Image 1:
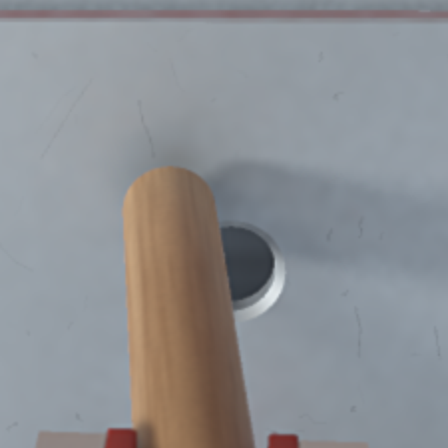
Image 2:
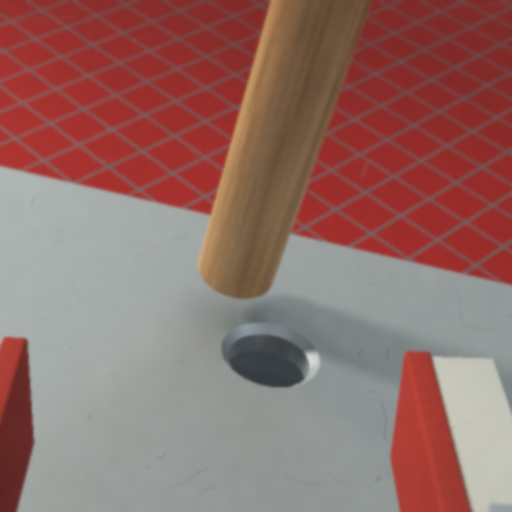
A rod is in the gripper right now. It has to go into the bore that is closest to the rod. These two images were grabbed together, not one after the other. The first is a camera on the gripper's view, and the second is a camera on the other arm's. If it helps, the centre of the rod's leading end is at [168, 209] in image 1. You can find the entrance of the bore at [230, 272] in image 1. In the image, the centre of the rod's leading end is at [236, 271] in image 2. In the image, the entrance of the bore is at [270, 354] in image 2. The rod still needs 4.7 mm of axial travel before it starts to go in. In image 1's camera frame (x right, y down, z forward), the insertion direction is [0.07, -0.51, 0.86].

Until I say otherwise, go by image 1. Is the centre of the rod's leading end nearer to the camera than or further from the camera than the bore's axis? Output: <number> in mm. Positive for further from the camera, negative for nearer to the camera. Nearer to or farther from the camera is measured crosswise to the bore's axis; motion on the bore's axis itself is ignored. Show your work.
Image 1: tip at [168, 209], bore at [230, 272]
Image 2: tip at [236, 271], bore at [270, 354]
Let g be the gap along the axis, d the offset away from image 1's camera, and s the offset to the right in image 1
s ≈ -7.4 mm
In image 1 it looks -7.0 mm out along the axis: 0.38 g + 0.92 d + 0.05 s = -7.0
In image 2 it looks 9.6 mm out along the axis: 0.78 g - 0.62 d - 0.03 s = 9.6
Solving: g = 4.7 mm, d = -9.2 mm
=> -9.2
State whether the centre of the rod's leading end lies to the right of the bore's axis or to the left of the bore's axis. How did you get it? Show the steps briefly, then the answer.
Tip at [168, 209], bore at [230, 272]
Gap along the axis ≈ 4.7 mm
Pushed straight in, it lands at [170, 195]
Its miss has a component of 63.7 px to the left
Scale that way ≈ 8.67 px/mm
Offset = 63.7 / 8.67 = 7.3 mm
=> Left
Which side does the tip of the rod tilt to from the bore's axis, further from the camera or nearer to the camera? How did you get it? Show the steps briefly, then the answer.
If it were straight, the rod would be seen about 20° from end-on
It's seen about 27° from end-on
Its rear end leans 27 - 20 = 7° further from the camera, so its tip points nearer to the camera
=> Nearer
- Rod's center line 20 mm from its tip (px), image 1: [178, 300]
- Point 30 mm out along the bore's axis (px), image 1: [230, 392]
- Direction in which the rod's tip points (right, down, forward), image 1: [-0.01, -0.60, 0.80]
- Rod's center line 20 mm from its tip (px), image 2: [274, 150]
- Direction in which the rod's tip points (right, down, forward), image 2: [-0.17, 0.66, 0.74]
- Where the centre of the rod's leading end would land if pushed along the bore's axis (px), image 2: [230, 299]
